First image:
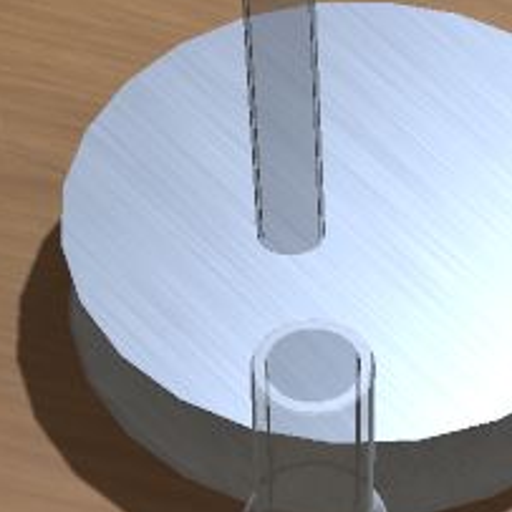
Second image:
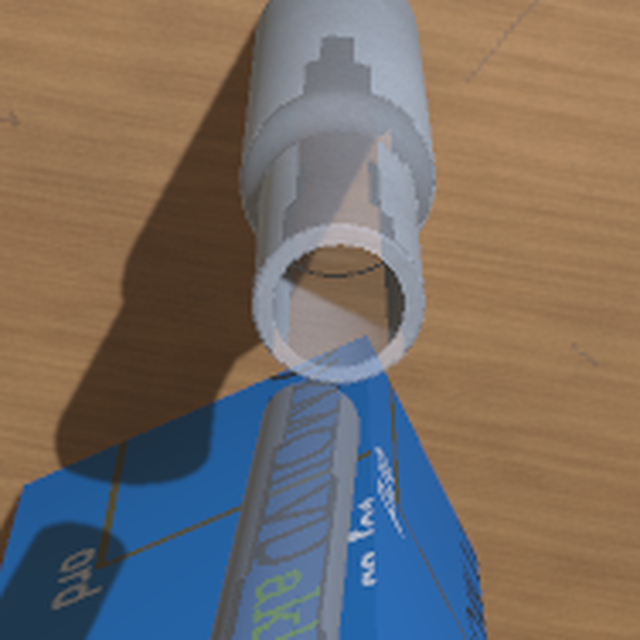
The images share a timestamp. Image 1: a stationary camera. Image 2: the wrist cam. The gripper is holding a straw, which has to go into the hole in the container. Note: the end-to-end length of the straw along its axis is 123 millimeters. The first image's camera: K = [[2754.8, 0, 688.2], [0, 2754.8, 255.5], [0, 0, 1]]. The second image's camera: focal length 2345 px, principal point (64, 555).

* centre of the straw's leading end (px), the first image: (291, 232)
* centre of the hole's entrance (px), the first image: (313, 365)
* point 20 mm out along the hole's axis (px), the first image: (311, 269)
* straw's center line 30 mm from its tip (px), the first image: (281, 47)
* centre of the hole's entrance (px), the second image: (338, 306)
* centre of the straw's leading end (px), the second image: (310, 427)
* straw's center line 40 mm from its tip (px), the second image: (282, 592)
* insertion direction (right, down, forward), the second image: [0.10, -0.45, 0.89]
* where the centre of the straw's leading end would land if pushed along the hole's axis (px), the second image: (312, 314)
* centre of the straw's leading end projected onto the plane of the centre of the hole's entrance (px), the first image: (293, 367)

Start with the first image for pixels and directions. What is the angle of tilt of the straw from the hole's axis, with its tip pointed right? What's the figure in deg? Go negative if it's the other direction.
1

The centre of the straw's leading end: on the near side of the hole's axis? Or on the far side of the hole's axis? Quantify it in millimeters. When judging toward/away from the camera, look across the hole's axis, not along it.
near side, 0.4 mm

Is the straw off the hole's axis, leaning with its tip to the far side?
no

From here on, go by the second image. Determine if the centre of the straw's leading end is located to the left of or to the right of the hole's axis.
left

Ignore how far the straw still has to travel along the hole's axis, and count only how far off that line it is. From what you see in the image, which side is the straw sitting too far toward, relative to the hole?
The left

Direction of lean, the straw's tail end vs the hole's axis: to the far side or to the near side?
near side

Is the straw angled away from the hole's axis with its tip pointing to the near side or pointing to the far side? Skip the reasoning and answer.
far side
